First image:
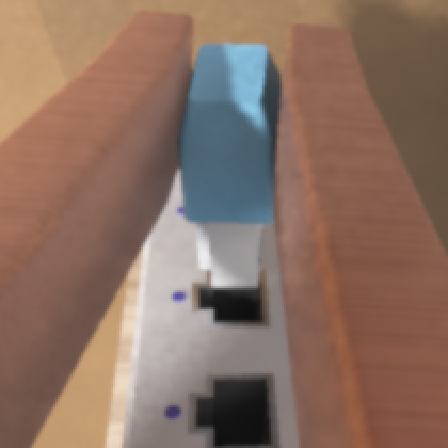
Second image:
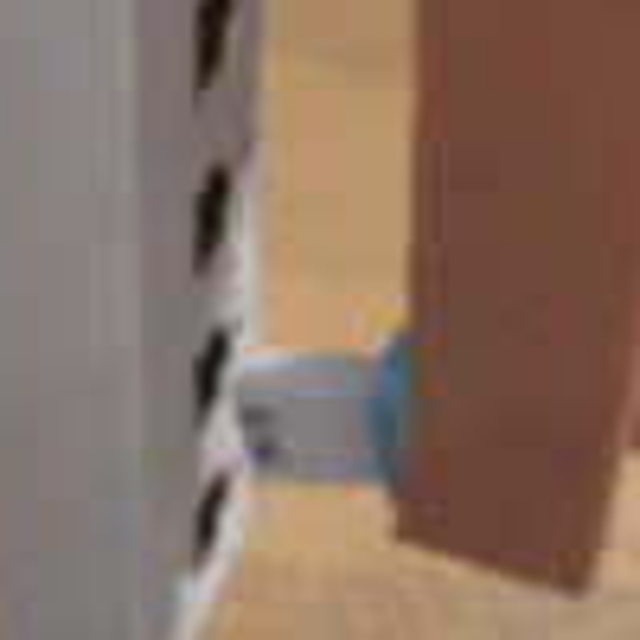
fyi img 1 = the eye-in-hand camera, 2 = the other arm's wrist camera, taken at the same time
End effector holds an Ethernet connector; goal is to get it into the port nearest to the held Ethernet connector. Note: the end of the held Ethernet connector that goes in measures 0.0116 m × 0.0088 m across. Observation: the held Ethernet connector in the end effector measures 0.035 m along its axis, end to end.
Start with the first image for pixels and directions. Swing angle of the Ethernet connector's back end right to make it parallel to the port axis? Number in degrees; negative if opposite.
5
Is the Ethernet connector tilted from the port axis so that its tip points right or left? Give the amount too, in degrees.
5° right
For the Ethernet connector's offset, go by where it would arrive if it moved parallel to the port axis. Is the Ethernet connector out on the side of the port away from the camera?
Yes
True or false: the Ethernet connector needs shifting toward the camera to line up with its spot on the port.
True
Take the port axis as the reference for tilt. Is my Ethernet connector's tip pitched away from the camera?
Yes.
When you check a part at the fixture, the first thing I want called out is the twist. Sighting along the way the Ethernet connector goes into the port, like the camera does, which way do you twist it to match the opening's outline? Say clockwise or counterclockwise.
counterclockwise
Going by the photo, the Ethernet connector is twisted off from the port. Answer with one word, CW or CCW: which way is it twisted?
CW
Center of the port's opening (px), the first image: (237, 297)
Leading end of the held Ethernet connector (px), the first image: (239, 256)
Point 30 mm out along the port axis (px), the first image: (251, 109)
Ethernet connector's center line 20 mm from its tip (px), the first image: (233, 157)
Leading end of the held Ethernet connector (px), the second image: (249, 417)
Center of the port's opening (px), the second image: (208, 380)
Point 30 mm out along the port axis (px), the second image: (496, 469)
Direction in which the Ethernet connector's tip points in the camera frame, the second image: [-0.89, -0.08, 0.44]
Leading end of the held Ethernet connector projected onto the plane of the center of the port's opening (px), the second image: (208, 404)
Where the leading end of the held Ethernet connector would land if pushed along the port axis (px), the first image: (237, 282)
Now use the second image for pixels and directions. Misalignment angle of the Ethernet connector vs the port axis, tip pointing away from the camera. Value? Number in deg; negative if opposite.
9
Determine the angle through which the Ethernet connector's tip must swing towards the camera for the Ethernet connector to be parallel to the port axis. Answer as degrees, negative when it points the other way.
9
